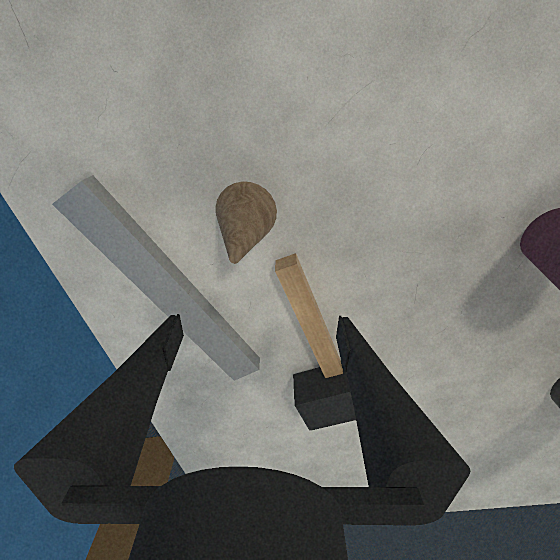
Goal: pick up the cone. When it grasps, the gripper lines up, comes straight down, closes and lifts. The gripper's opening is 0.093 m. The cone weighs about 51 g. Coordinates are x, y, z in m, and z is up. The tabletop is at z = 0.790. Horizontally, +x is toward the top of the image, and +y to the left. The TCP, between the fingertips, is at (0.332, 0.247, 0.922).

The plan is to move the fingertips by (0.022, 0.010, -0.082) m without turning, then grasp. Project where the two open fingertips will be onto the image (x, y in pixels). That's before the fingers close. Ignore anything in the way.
(192, 234) and (311, 236)

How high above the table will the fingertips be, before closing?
0.050 m

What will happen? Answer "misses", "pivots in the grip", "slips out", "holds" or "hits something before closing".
holds
